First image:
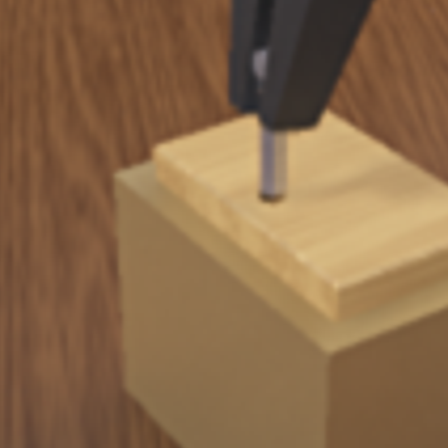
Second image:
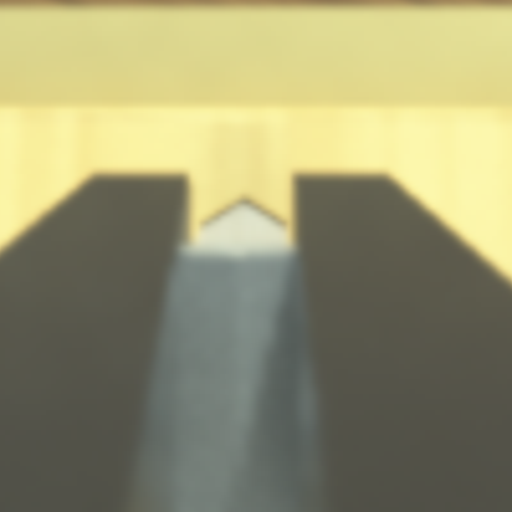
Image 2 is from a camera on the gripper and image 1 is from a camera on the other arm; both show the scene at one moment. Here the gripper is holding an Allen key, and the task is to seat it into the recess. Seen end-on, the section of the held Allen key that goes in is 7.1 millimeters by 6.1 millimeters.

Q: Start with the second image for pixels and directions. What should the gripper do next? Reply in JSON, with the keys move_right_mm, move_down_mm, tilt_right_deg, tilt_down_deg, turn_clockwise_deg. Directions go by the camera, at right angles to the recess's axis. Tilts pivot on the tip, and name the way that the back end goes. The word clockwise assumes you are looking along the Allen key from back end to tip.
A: {"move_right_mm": 0.1, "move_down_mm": -0.1, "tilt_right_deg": 0, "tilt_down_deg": 0, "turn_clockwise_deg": 0}
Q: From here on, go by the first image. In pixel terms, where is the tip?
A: [272, 189]
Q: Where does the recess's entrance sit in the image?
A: [272, 196]
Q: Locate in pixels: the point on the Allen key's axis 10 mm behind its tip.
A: [273, 153]
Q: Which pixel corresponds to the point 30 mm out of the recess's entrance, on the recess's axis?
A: [273, 84]
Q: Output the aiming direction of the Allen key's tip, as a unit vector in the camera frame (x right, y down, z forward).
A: [0.07, 0.85, 0.53]
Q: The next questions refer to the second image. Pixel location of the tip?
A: [243, 253]
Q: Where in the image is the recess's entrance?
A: [244, 249]
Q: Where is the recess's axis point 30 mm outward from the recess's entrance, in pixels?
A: [240, 303]
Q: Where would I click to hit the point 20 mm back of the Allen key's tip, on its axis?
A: [240, 287]
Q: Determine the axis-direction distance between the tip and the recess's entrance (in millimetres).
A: 2
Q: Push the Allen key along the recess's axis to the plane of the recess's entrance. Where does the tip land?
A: [243, 250]
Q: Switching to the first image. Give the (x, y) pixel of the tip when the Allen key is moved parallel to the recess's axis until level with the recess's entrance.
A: [272, 196]
